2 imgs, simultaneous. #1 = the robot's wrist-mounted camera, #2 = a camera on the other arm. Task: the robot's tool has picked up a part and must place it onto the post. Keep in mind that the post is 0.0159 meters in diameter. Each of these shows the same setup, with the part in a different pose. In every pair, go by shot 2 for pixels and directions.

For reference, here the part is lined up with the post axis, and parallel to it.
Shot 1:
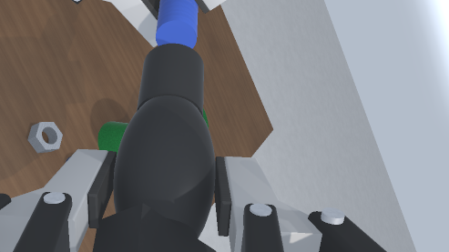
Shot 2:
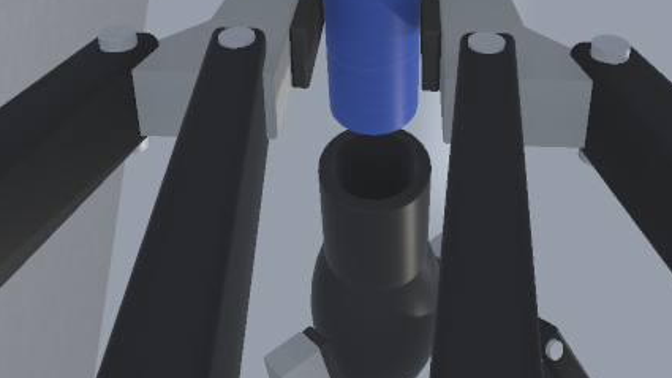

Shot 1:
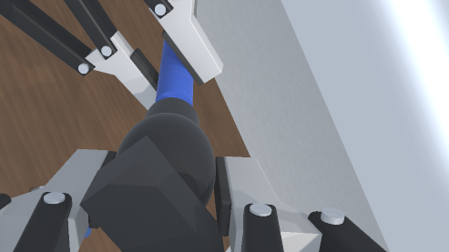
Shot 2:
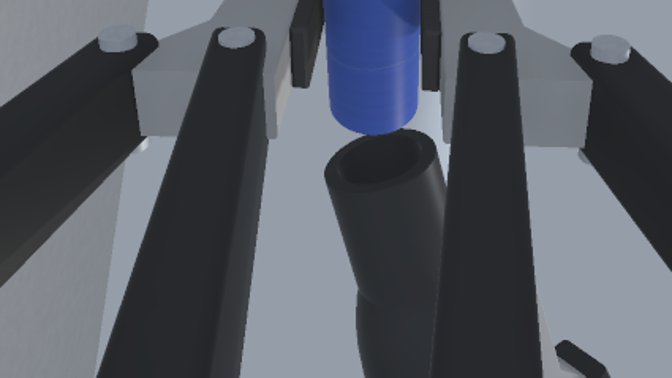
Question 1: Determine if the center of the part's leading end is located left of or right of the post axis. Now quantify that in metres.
right, 0.001 m
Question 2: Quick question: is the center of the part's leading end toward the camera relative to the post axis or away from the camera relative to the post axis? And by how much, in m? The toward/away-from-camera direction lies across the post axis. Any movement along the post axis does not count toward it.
toward, 0.001 m
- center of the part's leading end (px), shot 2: (379, 158)
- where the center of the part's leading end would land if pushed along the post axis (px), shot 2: (379, 106)
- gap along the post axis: 0.014 m

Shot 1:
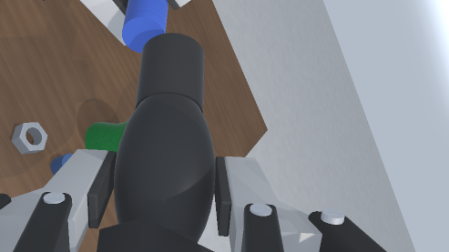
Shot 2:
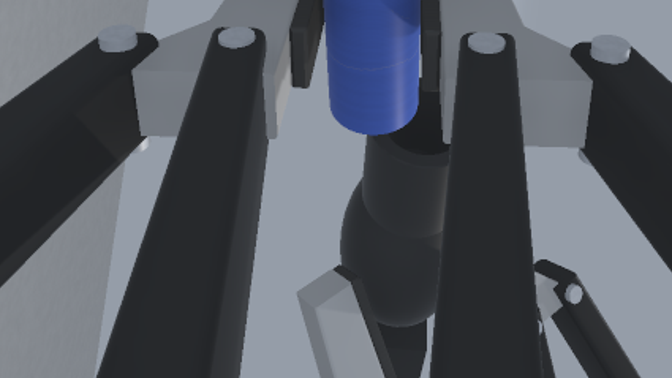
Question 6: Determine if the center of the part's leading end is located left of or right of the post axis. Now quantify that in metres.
right, 0.009 m
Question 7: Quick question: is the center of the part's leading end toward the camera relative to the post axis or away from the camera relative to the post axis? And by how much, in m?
away, 0.007 m
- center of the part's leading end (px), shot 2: (424, 119)
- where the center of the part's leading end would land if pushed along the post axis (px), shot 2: (425, 76)
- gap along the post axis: 0.011 m

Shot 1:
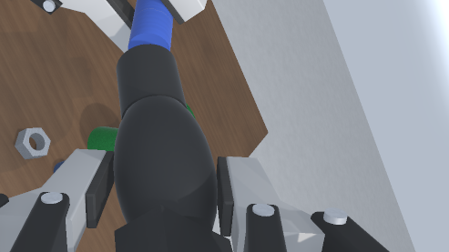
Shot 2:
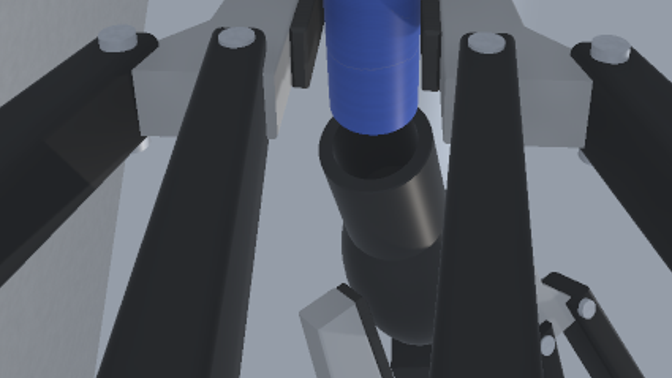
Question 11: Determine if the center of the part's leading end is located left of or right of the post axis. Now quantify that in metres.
0.000 m
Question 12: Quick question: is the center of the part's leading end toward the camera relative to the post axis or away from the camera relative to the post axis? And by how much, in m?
0.000 m
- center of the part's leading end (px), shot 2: (374, 140)
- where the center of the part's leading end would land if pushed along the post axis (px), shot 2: (374, 102)
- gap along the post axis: 0.010 m

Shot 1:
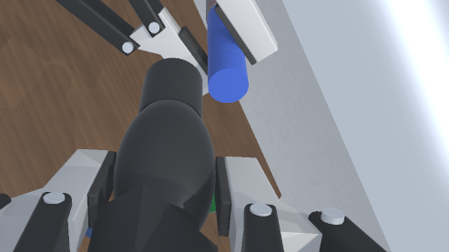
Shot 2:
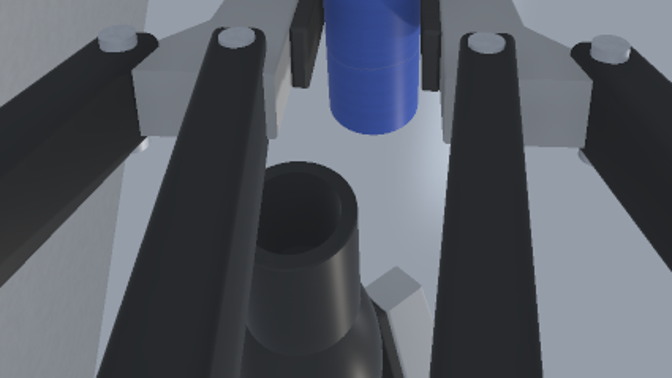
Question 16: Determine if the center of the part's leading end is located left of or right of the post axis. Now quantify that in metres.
left, 0.015 m
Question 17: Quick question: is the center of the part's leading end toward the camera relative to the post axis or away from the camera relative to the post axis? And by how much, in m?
toward, 0.016 m
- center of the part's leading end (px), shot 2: (292, 211)
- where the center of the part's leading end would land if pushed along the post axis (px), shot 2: (289, 179)
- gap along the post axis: 0.008 m
